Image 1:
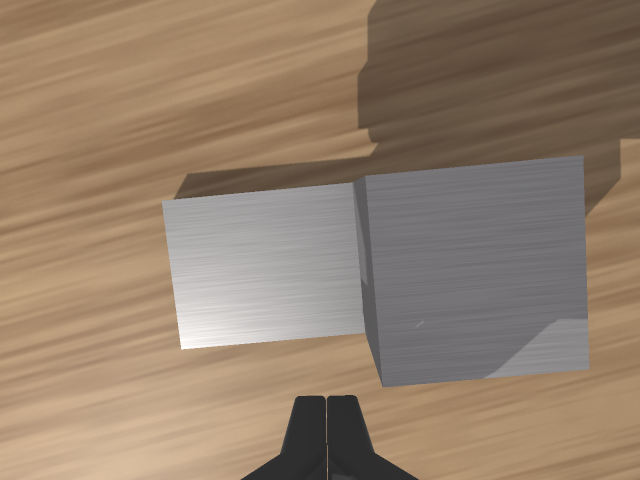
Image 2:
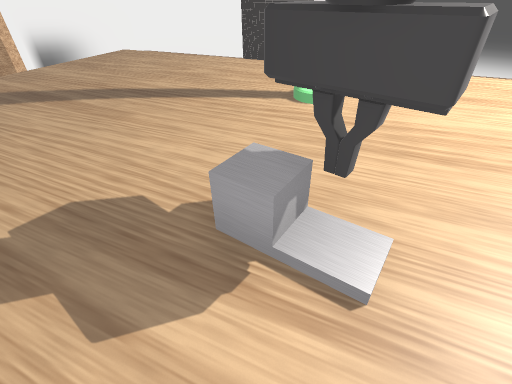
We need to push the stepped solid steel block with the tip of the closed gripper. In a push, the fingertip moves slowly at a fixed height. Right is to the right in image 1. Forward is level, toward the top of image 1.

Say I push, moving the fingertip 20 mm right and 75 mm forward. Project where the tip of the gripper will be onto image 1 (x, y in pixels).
(396, 178)

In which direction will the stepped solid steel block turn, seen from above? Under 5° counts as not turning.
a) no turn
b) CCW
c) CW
c
